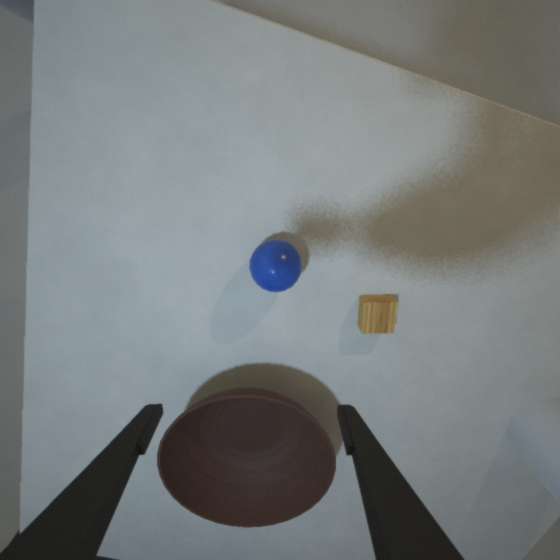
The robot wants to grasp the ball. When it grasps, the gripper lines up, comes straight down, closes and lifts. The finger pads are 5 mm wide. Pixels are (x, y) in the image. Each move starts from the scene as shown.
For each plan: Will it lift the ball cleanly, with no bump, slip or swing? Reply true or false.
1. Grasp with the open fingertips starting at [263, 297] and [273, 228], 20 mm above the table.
true
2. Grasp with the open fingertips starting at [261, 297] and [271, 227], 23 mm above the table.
true
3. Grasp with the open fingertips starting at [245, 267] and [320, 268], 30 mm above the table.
true
